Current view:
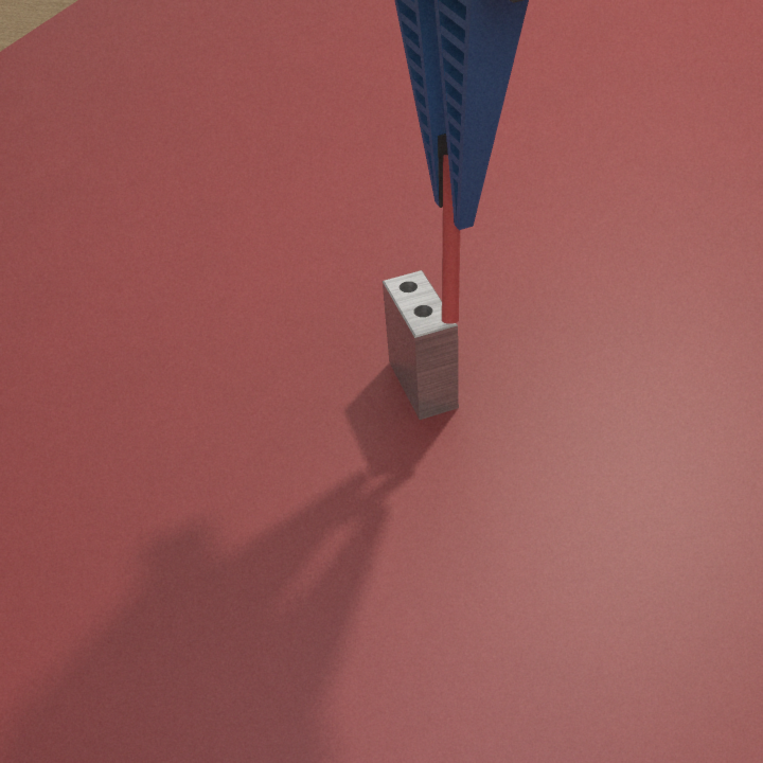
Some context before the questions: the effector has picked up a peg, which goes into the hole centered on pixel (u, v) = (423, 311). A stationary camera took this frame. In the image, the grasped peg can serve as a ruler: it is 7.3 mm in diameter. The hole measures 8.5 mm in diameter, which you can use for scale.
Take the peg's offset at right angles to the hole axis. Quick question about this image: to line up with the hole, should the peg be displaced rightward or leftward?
It should be displaced leftward.
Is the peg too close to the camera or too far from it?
Too close
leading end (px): (450, 320)
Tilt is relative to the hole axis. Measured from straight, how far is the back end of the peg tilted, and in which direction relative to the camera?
18.3°, away from the camera
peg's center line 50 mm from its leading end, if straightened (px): (448, 221)
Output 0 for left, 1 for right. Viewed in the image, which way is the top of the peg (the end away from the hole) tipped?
1
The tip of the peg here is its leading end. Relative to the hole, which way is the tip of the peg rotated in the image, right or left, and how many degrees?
Left, 2.1 degrees
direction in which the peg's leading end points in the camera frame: [0.02, 0.90, 0.45]
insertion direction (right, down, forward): [0.07, 0.71, 0.70]
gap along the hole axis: 3 mm
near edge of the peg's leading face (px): (450, 323)
